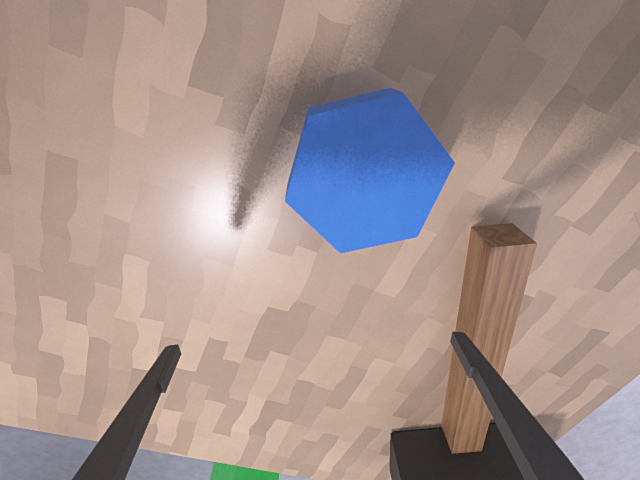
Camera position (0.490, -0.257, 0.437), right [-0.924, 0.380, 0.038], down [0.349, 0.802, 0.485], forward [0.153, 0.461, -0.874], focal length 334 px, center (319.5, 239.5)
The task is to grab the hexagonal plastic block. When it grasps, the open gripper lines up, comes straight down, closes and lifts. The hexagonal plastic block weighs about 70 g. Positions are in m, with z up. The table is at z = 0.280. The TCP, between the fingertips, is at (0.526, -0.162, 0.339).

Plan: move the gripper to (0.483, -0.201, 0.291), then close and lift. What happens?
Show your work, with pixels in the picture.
Open fingertips: (249, 182) and (488, 173)
Their height above the table: 0.011 m
Way in: clear.
The fingers overlap it by 0.011 m from their tips.
Width at the pads: 0.067 m
Once gripped, the pads press on it about 20° from head-on.
Weight: about 70 g
Center of mass: (364, 174), 0.002 m horizontally from the middle of where it's gripped
The pads can hold that.
Answer: It's held firmly, and lifts cleanly.
